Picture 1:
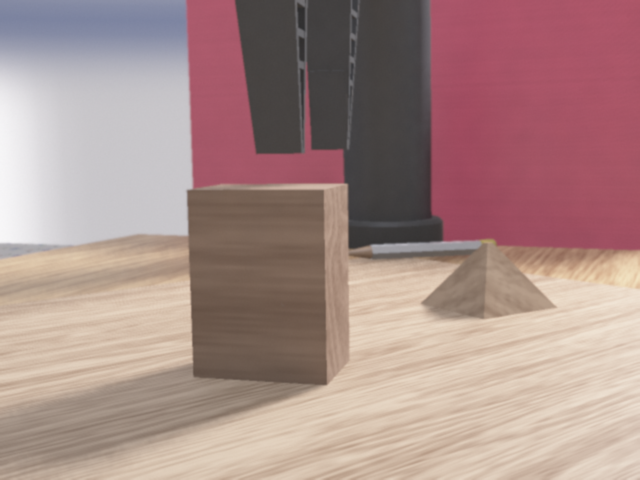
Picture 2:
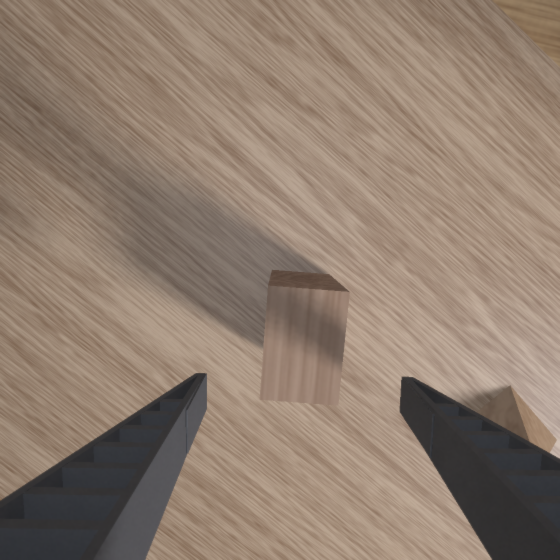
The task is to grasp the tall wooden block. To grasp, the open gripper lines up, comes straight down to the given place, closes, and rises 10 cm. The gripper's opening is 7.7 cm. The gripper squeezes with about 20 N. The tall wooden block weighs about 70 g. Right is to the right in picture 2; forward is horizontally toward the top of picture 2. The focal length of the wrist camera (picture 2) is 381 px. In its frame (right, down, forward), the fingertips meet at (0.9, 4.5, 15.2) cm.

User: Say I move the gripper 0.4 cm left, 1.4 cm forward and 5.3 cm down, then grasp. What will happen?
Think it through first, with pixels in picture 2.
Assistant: Open fingertips: (218, 324) and (363, 326)
Their height above the table: 2.8 cm
Way in: clear.
The fingers overlap it by 4.0 cm from their tips.
Width at the pads: 3.4 cm
Once gripped, the pads press on it head-on.
Weight: about 70 g
Center of mass: (299, 327), 0.1 cm horizontally from the middle of where it's gripped
The pads can hold that.
Answer: It's held firmly, and lifts cleanly.

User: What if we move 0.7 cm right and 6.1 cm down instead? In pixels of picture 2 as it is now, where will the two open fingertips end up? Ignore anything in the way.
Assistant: (240, 346) and (378, 348)

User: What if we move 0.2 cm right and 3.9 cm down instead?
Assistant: (226, 358) and (380, 361)

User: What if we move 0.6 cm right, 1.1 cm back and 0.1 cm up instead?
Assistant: (221, 419) and (413, 422)

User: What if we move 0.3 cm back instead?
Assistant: (207, 398) and (399, 402)
